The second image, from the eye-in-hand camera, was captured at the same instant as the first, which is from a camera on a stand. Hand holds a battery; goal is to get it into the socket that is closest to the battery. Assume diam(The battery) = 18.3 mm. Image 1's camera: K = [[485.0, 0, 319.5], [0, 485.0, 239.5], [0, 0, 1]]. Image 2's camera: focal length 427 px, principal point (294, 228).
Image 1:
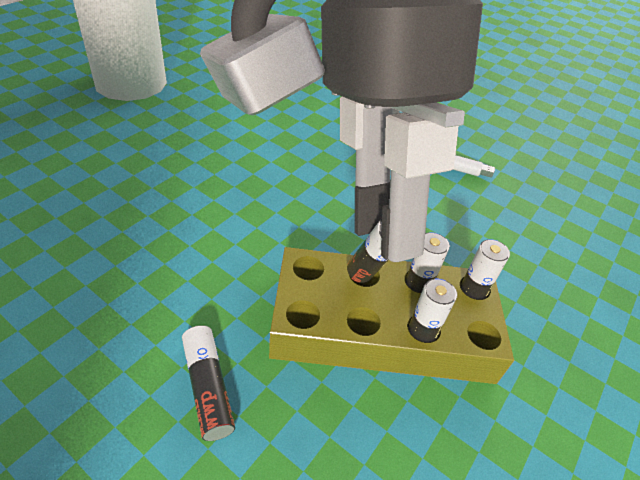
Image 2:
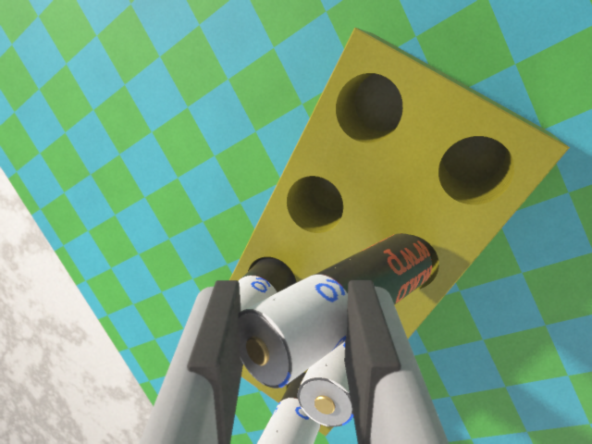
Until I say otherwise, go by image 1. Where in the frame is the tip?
(360, 269)
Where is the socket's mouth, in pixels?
(364, 274)
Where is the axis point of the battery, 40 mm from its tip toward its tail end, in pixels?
(379, 246)
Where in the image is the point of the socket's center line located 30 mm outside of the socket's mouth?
(371, 243)
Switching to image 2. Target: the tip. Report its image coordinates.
(405, 260)
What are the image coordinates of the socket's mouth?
(406, 263)
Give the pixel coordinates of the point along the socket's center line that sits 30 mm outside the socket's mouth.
(394, 307)
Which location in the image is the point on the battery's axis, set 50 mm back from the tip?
(304, 321)
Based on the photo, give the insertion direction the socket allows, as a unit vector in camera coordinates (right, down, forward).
[0.34, -0.34, 0.88]
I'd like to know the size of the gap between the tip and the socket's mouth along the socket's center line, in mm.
7 mm
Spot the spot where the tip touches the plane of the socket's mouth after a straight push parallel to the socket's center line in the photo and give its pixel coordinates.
(407, 252)
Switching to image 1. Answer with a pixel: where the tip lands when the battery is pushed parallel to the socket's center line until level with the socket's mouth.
(358, 276)
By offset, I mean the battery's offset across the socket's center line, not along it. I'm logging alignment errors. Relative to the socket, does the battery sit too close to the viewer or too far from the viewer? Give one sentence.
It sits too close to the viewer.
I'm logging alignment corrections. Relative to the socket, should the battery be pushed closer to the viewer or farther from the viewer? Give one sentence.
It should be pushed farther from the viewer.
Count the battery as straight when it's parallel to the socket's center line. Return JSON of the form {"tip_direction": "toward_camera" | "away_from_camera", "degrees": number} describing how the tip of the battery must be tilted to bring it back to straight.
{"tip_direction": "toward_camera", "degrees": 19}
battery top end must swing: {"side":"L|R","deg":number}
{"side":"L","deg":12}
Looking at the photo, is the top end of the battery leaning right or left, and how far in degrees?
Right, 12°
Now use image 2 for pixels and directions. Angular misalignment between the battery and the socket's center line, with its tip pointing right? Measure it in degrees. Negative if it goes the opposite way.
22
